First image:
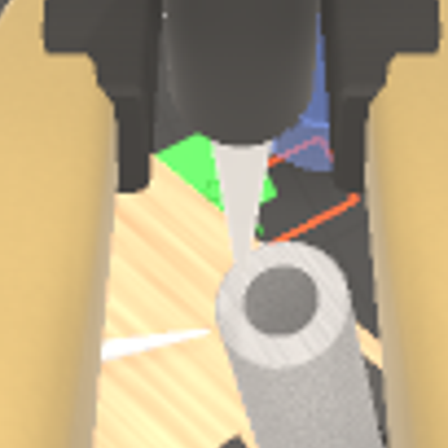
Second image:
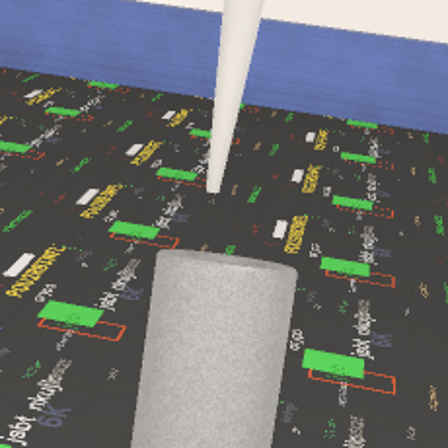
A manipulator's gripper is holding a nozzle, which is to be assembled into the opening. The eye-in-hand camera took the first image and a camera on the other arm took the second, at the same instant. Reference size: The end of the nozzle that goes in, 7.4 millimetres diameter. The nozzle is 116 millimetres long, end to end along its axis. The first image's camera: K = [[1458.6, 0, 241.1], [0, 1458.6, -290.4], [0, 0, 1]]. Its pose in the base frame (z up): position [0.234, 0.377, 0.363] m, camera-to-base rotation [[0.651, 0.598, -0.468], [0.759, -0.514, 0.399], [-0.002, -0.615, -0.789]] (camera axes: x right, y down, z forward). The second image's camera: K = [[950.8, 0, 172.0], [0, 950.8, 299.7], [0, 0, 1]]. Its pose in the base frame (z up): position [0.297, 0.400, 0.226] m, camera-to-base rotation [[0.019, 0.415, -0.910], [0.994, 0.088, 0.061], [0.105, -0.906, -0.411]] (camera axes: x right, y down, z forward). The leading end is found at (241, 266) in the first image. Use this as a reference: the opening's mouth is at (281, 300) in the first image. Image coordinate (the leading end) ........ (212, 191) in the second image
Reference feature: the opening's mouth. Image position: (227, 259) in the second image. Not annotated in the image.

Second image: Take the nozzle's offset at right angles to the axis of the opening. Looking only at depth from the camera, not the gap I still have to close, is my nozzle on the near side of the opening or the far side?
It's on the far side.
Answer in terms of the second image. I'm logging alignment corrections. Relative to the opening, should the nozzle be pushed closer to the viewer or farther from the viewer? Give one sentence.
It should be pushed closer to the viewer.
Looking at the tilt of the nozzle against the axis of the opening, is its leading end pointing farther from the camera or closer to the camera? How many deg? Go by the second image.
farther, 15 degrees
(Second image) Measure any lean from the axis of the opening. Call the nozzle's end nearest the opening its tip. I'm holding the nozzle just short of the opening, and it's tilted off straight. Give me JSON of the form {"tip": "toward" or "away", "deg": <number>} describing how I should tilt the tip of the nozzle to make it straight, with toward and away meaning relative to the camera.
{"tip": "toward", "deg": 15}
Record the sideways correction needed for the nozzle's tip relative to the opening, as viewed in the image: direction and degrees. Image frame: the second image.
Right, 2°
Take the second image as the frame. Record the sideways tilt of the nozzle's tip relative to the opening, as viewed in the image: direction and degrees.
Left, 2°
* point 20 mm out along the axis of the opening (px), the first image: (253, 199)
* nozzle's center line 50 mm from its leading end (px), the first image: (241, 52)
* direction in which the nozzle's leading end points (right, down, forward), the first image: [0.00, 0.66, 0.75]
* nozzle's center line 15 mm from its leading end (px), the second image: (234, 56)
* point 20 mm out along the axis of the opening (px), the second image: (253, 77)
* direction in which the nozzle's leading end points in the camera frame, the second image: [-0.14, 0.92, 0.37]
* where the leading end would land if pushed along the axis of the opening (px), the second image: (203, 254)
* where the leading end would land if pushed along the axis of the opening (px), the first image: (251, 301)
